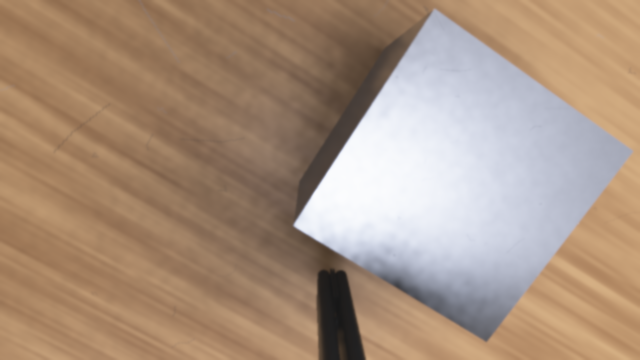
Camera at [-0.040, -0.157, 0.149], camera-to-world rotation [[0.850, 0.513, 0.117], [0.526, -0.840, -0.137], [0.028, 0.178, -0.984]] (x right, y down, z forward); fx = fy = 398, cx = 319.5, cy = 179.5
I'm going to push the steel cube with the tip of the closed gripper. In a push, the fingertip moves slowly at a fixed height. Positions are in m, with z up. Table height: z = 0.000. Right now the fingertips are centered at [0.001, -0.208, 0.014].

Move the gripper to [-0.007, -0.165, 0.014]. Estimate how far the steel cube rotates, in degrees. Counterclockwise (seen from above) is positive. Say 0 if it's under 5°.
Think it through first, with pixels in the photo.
The push goes from [331, 288] to [377, 179].
In the photo, it goes mostly up.
The center of mass is at [426, 169]. Projected to the push's height, it's at [413, 162].
The push's line passes left of the center of mass.
Pushing up, left of the center of mass, turns it clockwise.
Answer: -14

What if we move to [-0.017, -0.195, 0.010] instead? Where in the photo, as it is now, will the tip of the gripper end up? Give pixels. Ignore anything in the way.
[308, 233]
